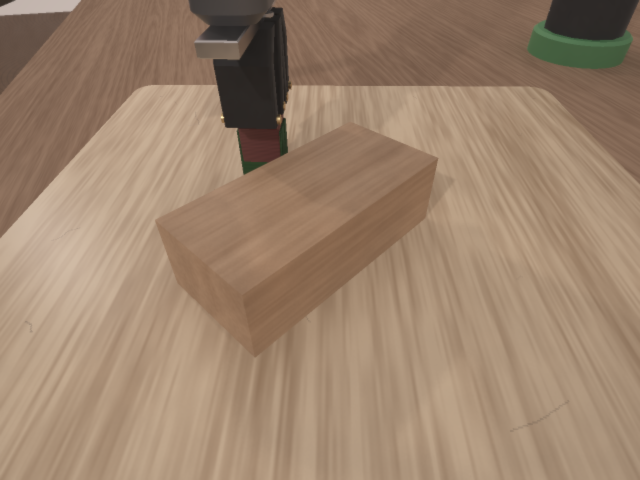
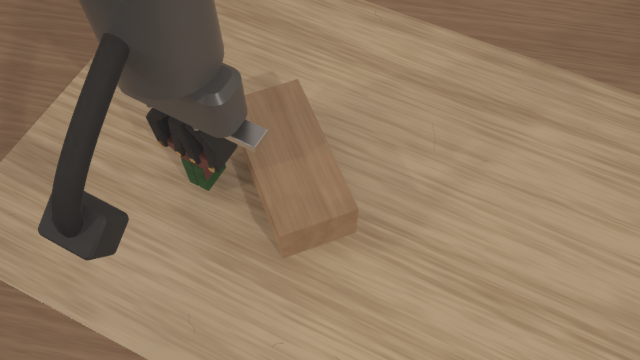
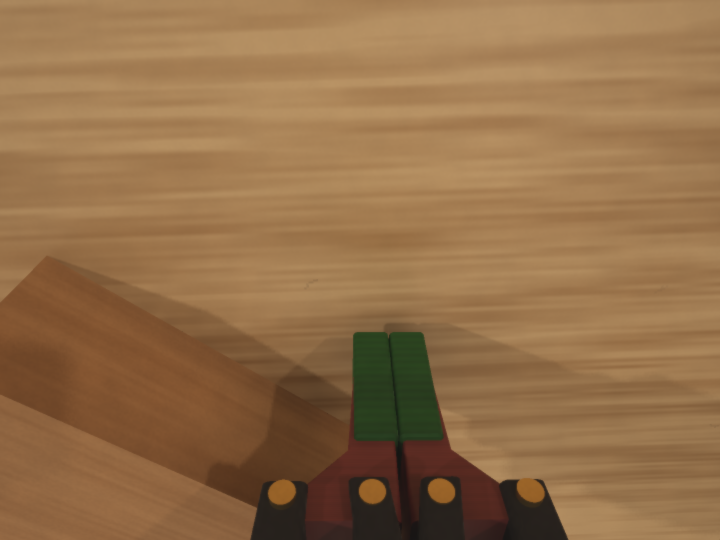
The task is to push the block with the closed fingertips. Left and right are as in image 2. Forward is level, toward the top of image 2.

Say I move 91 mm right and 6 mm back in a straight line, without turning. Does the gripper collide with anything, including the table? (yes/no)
yes
